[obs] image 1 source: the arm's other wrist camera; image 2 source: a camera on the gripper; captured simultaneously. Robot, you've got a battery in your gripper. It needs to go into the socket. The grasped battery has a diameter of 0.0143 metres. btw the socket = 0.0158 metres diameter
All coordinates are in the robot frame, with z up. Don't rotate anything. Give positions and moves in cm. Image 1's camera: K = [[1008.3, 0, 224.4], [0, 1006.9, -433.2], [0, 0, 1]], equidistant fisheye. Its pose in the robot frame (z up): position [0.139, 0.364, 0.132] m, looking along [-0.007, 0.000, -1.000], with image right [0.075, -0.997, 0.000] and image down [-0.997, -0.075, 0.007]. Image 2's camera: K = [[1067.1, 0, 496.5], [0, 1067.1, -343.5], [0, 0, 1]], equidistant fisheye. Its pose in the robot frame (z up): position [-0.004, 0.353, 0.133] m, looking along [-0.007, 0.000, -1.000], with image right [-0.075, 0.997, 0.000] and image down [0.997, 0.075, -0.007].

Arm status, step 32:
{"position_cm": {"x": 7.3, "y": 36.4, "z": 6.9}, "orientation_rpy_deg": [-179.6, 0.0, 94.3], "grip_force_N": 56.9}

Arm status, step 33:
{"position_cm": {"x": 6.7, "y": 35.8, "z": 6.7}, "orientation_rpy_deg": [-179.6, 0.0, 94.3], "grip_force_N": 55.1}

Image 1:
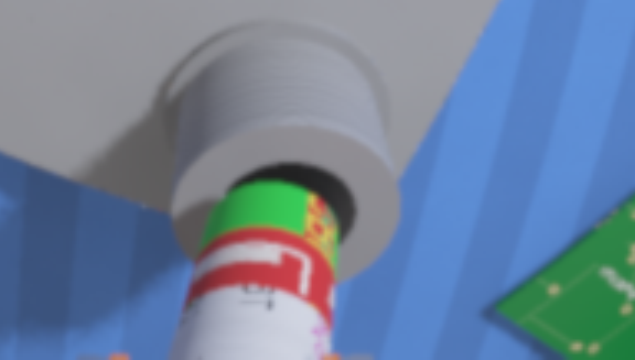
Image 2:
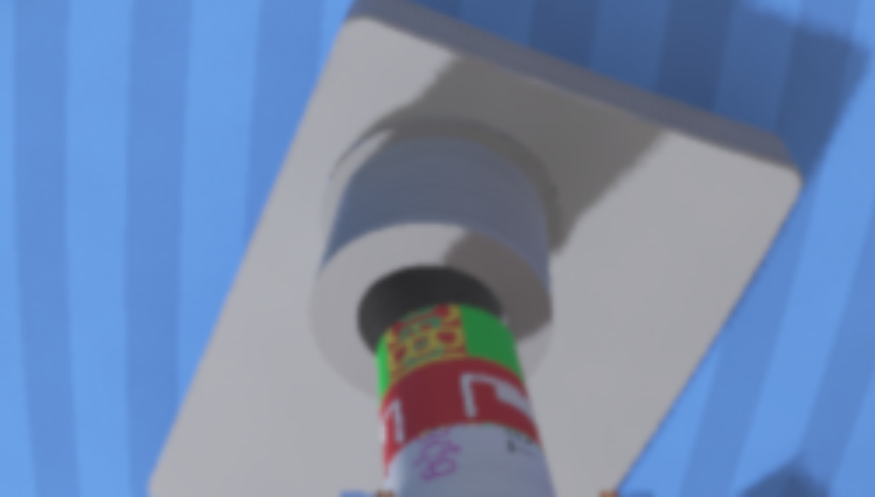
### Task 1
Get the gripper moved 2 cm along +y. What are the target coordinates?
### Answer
{"x": 6.7, "y": 37.8, "z": 6.7}
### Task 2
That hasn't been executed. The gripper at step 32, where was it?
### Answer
{"x": 7.3, "y": 36.4, "z": 6.9}
